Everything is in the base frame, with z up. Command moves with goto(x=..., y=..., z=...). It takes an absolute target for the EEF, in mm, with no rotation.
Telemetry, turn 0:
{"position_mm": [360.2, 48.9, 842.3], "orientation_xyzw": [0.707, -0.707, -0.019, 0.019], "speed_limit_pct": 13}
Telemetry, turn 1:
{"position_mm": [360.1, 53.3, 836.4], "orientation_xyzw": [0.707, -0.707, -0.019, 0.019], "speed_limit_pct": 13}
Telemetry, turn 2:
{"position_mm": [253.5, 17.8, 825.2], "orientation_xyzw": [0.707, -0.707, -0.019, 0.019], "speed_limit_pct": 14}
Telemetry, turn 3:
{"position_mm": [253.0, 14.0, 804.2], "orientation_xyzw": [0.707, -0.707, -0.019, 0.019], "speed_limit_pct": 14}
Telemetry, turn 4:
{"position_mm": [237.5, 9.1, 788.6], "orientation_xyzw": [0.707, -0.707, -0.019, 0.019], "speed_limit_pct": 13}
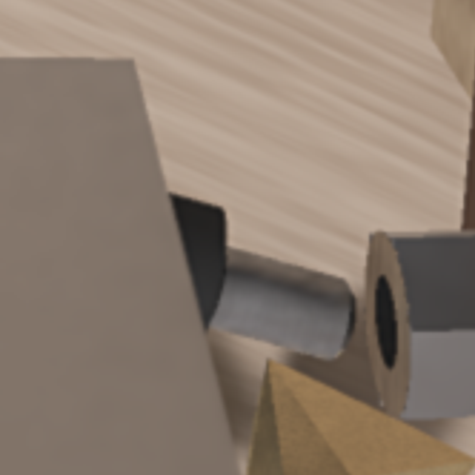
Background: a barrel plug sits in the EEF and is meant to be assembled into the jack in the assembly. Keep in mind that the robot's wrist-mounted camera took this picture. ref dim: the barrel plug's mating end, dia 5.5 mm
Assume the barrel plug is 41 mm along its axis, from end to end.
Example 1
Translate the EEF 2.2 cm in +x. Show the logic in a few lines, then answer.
Now at [237.5, 9.1, 788.6]
Move by [22.0, 0.0, 0.0]
x: 237.5 + 22.0 = 259.5
y: 9.1 + 0.0 = 9.1
z: 788.6 + 0.0 = 788.6
Answer: goto(x=259.5, y=9.1, z=788.6)
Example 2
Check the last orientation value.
[0.707, -0.707, -0.019, 0.019]
